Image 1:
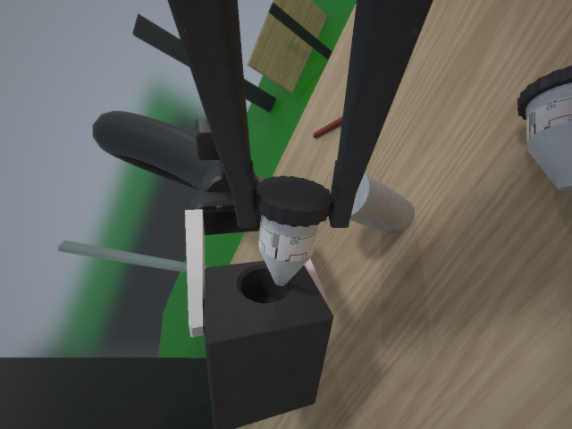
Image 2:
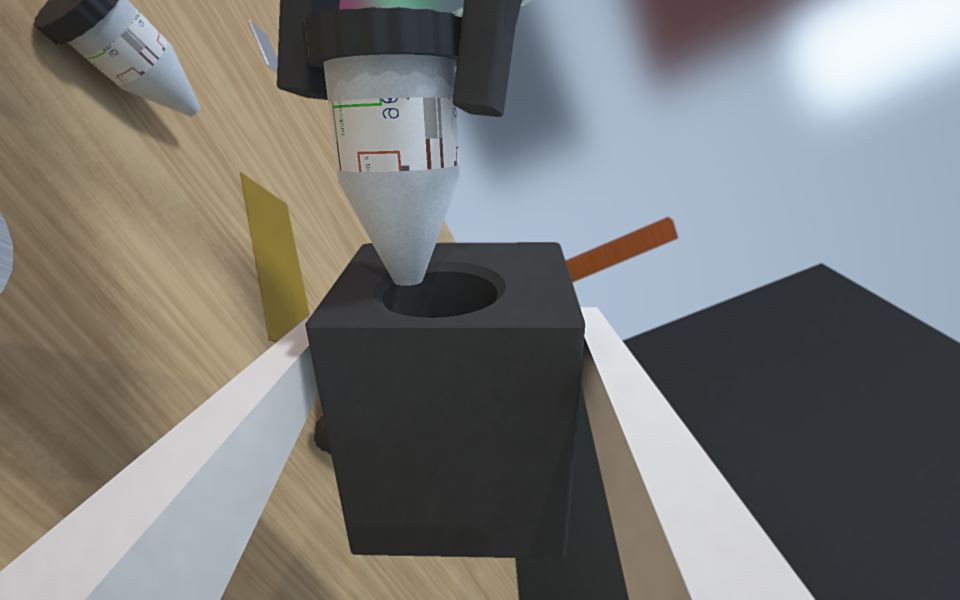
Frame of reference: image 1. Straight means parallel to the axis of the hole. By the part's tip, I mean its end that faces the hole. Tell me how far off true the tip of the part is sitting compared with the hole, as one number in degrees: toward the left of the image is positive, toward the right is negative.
3°

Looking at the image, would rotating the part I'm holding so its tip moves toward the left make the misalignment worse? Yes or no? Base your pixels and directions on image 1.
Yes

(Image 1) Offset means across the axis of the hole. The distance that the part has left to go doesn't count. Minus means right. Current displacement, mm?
-8.2 mm

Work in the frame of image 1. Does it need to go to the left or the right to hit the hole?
left

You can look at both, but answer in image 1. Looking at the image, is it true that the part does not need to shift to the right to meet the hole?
Yes

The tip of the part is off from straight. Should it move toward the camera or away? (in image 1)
toward

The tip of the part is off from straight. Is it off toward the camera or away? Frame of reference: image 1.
away
